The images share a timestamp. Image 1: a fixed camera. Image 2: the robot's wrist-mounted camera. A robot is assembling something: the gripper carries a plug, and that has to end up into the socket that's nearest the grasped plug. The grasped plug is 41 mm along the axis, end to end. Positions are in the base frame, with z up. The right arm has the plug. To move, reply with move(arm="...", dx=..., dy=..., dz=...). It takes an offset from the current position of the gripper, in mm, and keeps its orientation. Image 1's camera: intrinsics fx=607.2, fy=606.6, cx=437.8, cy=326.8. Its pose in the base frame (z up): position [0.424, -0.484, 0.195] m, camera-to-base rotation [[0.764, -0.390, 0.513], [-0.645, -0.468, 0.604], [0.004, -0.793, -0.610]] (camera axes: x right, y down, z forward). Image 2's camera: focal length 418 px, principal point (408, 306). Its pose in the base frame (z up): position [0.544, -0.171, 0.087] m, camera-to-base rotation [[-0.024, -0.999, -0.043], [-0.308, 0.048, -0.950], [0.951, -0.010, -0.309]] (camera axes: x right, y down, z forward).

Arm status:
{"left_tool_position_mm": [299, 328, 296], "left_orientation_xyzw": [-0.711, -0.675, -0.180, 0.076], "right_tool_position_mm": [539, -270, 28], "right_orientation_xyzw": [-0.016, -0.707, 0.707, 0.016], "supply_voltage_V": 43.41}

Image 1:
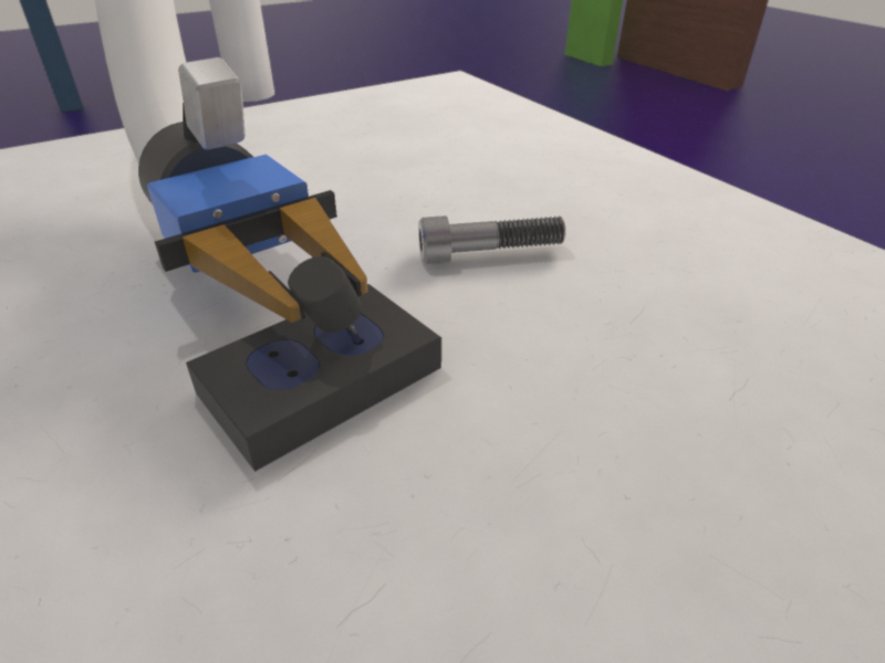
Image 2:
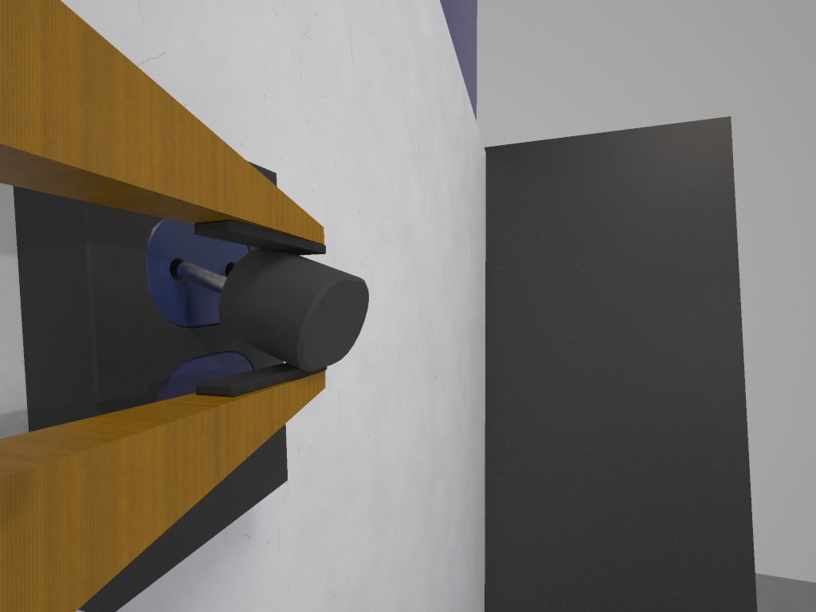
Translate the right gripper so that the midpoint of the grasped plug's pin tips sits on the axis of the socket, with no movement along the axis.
move(arm="right", dx=0, dy=0, dz=0)
